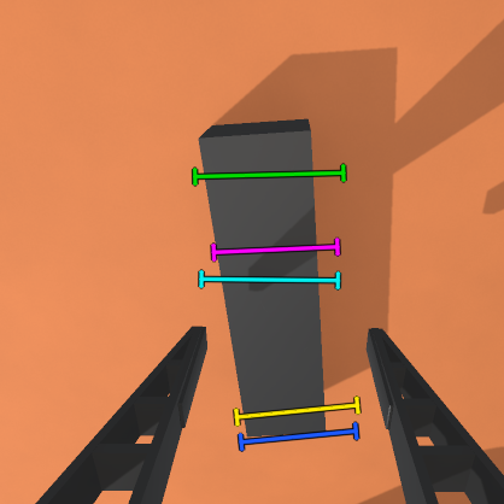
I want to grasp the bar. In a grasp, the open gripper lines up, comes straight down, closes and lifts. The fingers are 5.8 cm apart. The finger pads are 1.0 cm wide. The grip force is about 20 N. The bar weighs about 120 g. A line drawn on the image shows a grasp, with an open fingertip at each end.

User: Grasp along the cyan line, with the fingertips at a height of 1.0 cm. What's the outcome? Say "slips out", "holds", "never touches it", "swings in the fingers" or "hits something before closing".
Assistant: holds
